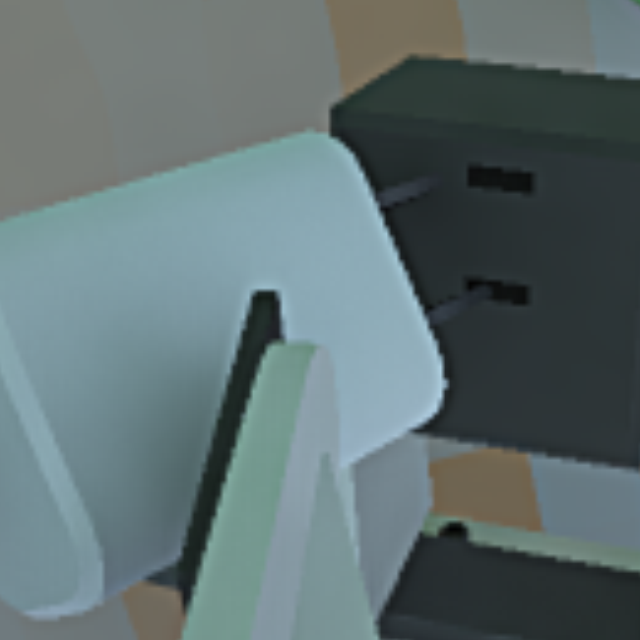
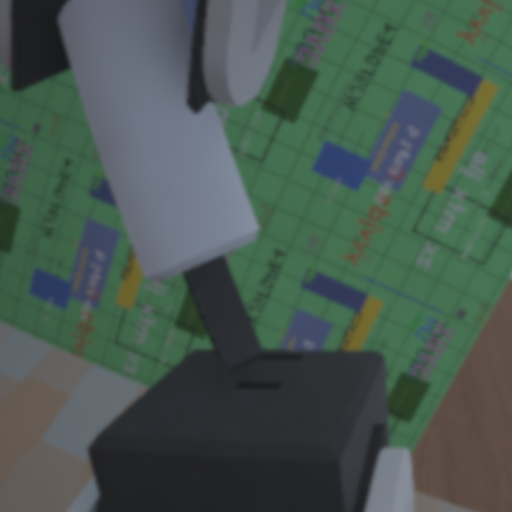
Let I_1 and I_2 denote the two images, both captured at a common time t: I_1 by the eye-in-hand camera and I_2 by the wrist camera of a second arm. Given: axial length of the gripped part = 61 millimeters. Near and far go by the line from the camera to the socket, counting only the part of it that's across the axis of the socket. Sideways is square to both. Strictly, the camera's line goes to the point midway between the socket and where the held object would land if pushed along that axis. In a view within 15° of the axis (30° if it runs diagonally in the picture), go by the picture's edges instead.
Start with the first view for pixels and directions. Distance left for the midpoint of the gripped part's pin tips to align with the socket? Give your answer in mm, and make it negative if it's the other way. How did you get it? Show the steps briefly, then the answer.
Tip at [447, 242], socket at [498, 236]
Gap along the axis ≈ 2.3 mm
Pushed straight in, it lands at [454, 235]
Its miss has a component of 44.3 px left
Scale that way ≈ 9.0 px/mm
Offset = 44.3 / 9.0 = 4.9 mm
So: -4.9
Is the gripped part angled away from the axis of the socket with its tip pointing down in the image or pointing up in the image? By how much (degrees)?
2 deg down
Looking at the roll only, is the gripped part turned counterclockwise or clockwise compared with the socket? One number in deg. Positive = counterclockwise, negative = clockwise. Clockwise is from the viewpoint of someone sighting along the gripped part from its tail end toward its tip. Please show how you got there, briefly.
Across its tip, its midline runs from [421, 180] to [474, 303]
Matched to the socket, that would run from [450, 178] to [445, 304]
So it's rolled about 32° counterclockwise
So: 32
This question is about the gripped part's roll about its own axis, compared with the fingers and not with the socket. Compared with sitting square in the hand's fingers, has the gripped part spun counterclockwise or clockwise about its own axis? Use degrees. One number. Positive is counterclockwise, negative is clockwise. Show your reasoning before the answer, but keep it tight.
Across its tip, its midline runs from [421, 180] to [474, 303]
Square in the fingers, that would run from [447, 177] to [447, 305]
So it's rolled about 29° counterclockwise
So: 29
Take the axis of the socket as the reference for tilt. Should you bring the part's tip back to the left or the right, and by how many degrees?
The left, 19°
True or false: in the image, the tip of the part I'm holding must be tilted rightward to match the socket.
False
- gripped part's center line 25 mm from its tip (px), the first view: [287, 309]
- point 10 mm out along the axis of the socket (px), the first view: [470, 269]
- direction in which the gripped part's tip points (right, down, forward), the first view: [0.55, -0.24, 0.80]
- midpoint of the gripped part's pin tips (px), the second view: [240, 357]
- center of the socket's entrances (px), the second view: [271, 370]
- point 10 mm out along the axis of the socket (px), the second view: [265, 311]
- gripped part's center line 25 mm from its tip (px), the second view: [182, 214]
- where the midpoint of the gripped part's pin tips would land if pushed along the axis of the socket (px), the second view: [242, 371]
